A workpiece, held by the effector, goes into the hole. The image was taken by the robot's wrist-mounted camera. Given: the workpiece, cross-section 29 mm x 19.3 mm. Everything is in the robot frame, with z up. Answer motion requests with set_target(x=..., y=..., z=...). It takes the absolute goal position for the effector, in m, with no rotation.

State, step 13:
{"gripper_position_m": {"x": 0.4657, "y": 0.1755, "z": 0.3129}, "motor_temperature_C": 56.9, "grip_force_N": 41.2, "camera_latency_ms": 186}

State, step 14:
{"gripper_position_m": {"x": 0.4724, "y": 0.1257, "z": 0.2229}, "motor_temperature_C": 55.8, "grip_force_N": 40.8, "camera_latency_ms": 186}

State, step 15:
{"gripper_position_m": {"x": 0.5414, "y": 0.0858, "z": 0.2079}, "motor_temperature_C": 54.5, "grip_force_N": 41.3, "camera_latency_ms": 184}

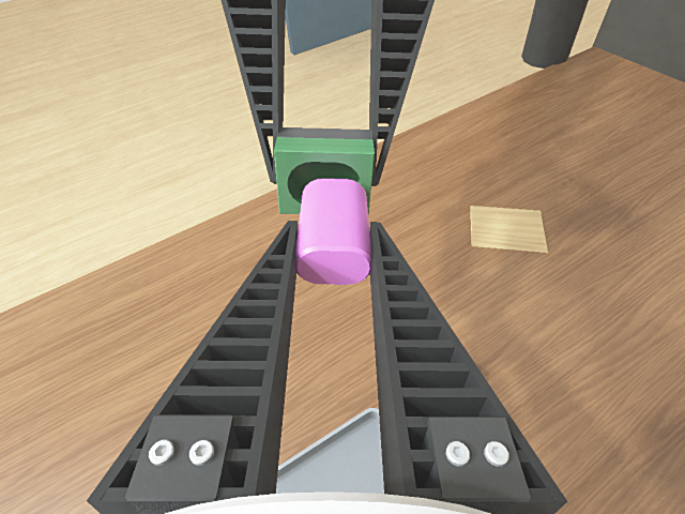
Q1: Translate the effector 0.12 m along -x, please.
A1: set_target(x=0.4214, y=0.0858, z=0.2079)
